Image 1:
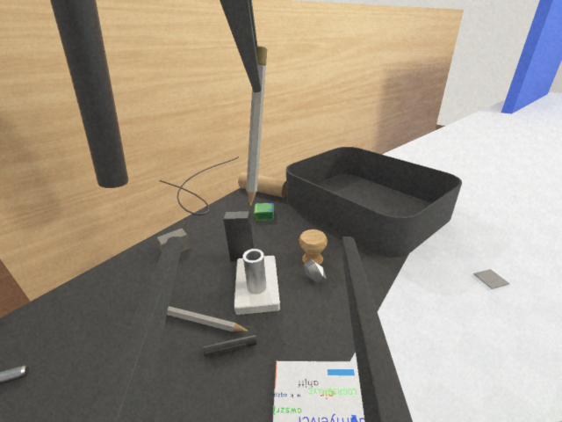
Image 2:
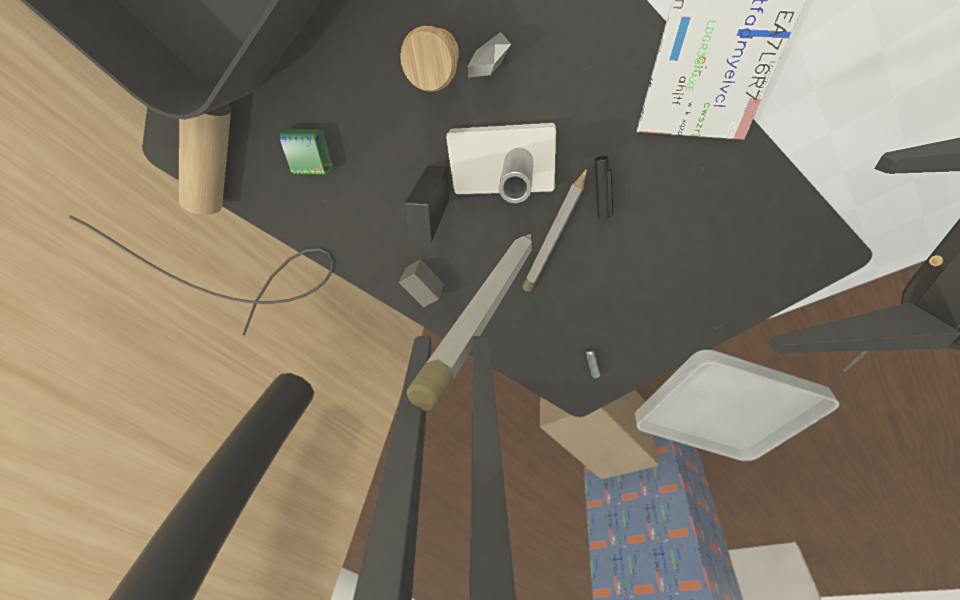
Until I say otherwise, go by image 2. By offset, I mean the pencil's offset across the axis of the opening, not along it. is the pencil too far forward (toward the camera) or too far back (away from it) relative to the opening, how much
too far forward, 5.0 mm
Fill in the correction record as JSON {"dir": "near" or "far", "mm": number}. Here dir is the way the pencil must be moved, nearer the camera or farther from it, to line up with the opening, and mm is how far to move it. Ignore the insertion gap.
{"dir": "far", "mm": 5.0}
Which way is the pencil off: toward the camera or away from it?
Toward the camera, 5.0 mm.
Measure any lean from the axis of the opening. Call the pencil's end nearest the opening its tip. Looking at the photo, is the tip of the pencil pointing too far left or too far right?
It's pointing too far right.
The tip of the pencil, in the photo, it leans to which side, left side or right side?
right
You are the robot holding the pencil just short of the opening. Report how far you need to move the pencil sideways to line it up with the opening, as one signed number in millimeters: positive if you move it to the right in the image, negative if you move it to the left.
-11.5 mm
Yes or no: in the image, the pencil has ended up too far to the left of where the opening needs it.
No
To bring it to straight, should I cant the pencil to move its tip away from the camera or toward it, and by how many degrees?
Tip toward the camera, 7°
